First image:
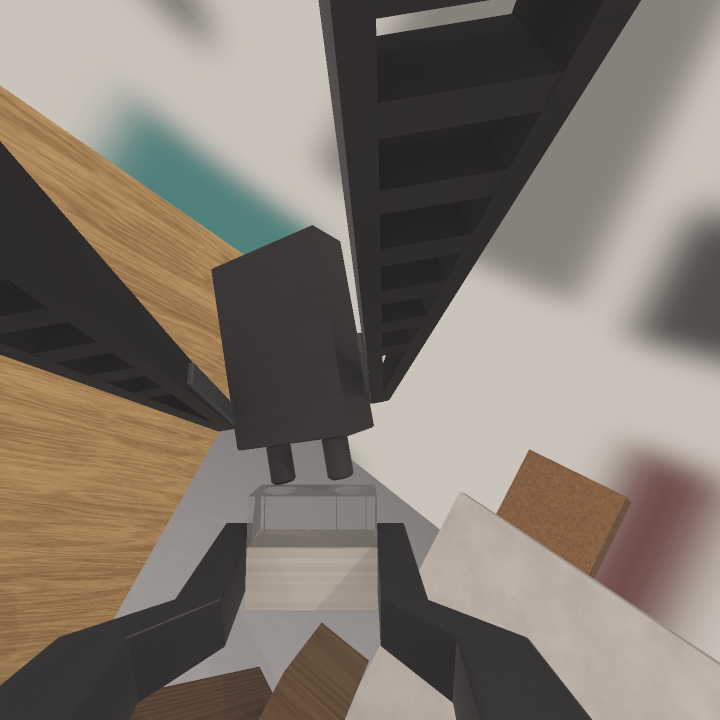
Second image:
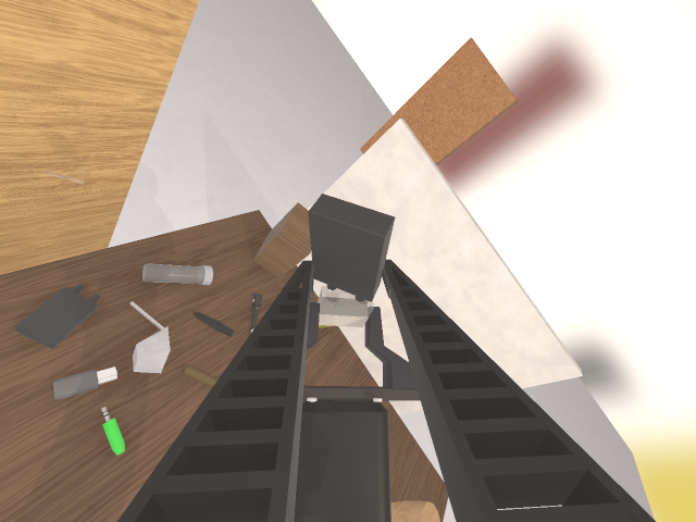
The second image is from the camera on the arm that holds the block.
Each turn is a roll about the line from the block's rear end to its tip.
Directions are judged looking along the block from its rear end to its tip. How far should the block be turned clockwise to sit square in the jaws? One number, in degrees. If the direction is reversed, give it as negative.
-27
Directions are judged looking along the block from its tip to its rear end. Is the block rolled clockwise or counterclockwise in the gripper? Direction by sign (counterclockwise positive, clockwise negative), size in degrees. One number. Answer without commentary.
27
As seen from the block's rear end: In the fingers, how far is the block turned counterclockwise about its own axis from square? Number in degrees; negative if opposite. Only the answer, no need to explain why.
-27
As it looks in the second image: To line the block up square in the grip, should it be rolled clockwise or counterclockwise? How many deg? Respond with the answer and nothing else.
27 degrees counterclockwise
